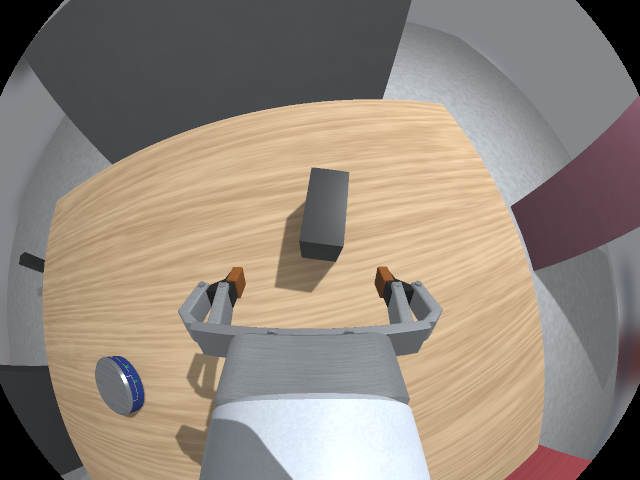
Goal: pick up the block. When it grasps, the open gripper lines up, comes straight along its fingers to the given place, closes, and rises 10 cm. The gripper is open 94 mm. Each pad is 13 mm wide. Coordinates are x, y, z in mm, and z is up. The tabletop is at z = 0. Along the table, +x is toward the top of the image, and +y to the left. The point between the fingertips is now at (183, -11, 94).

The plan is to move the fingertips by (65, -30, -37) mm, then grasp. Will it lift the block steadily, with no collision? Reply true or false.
true

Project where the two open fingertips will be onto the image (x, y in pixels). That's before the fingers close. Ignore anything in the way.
(293, 214) and (389, 216)

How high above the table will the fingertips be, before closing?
57 mm
